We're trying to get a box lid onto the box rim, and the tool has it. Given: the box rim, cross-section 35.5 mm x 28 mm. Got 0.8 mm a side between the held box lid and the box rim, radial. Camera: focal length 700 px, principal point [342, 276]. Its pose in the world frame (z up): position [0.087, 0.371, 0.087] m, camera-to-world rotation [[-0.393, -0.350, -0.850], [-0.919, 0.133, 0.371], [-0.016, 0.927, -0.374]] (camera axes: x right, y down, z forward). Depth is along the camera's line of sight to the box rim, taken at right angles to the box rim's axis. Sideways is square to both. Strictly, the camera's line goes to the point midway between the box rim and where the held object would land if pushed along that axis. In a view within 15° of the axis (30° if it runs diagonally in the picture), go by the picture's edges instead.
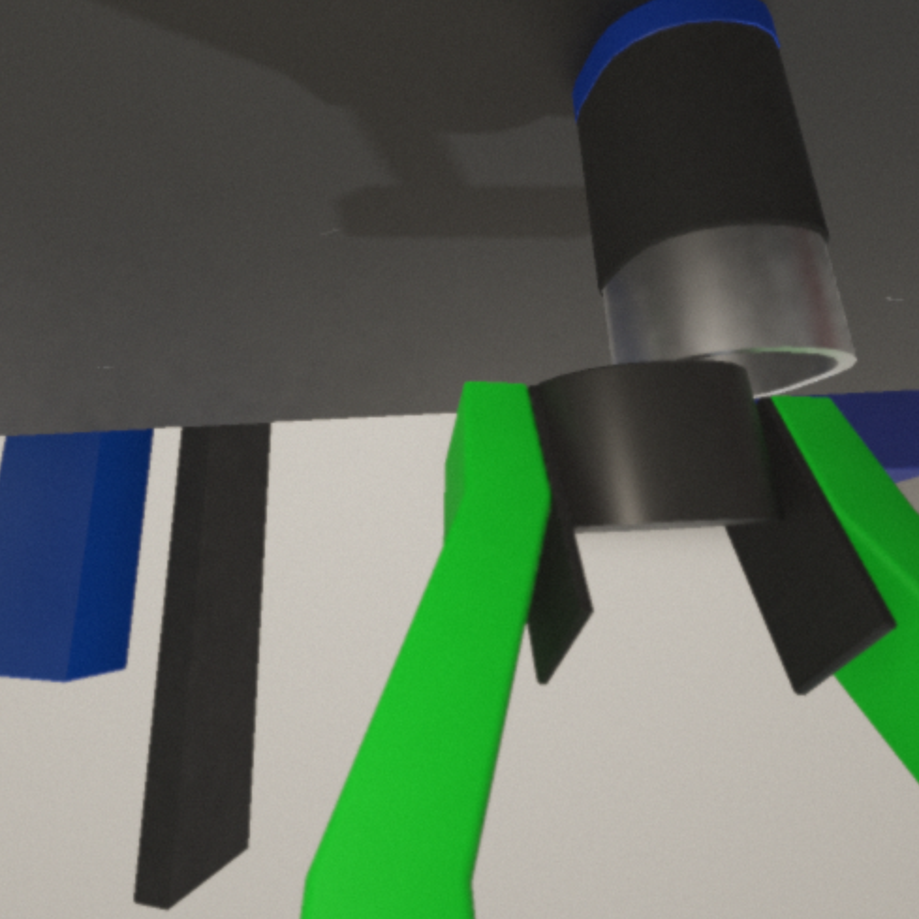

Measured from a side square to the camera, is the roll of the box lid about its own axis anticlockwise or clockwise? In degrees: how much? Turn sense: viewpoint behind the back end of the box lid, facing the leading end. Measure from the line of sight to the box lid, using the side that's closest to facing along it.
Clockwise, 20°
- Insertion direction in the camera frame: [0.02, -0.93, 0.37]
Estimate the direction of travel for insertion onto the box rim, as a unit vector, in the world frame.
[0.00, 0.00, -1.00]
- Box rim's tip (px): [724, 379]
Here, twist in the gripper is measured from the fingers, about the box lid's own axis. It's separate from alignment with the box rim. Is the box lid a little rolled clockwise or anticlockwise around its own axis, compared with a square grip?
Anticlockwise
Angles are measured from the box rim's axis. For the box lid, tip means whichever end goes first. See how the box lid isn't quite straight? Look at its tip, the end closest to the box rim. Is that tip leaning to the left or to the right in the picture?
Left
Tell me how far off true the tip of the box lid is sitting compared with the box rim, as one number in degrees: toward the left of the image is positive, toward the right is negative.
3°
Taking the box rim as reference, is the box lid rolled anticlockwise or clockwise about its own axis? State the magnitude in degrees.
Anticlockwise, 4°
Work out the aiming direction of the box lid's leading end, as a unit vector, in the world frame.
[0.02, 0.05, -1.00]
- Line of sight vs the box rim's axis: 78°
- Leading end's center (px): [620, 392]
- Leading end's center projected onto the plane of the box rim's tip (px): [620, 386]
